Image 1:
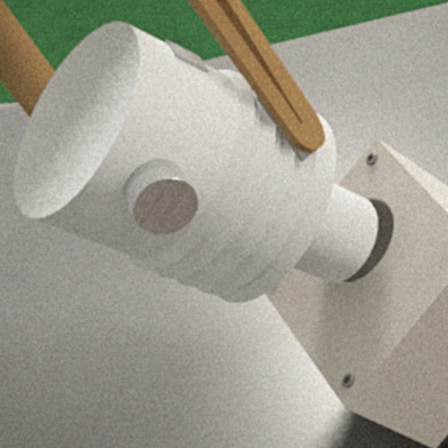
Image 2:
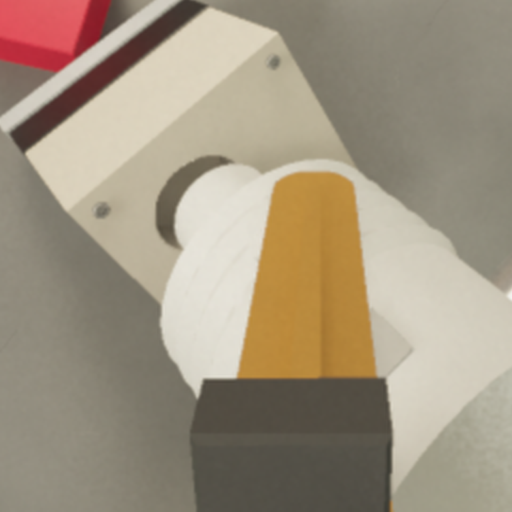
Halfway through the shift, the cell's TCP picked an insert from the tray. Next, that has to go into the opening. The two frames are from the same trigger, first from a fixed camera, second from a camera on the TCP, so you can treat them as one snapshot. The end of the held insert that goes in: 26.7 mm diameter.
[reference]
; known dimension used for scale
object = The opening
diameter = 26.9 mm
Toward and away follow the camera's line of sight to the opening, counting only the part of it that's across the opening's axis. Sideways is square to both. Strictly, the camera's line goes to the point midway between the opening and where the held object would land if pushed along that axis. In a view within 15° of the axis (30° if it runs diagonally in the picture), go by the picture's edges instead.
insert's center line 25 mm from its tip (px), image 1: (280, 210)
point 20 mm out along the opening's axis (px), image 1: (310, 212)
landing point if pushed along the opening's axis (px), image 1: (358, 247)
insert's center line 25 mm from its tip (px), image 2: (272, 263)
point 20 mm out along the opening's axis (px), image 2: (242, 237)
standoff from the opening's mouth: 4.3 mm
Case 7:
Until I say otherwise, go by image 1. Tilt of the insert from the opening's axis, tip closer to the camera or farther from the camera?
closer
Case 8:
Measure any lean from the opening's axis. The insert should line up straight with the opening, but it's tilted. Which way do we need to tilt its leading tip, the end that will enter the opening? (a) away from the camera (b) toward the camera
a
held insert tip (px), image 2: (221, 208)
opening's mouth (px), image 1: (358, 240)
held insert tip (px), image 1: (348, 241)
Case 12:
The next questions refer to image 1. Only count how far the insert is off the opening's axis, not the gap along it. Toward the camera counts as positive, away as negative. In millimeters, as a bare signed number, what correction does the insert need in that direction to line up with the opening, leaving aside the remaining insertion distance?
-1.9
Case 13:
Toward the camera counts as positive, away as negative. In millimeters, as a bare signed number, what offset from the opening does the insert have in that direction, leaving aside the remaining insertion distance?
1.9
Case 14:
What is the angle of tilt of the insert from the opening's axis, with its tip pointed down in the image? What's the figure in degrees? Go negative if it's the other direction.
-5.2
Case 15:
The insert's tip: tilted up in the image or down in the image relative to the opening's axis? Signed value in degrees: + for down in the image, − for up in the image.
-5.2
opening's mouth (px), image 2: (204, 204)
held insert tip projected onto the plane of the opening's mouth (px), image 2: (213, 201)
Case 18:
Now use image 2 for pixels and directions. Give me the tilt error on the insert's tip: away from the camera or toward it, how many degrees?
Toward the camera, 5.6°
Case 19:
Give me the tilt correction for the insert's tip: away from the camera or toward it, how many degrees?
Away from the camera, 5.6°
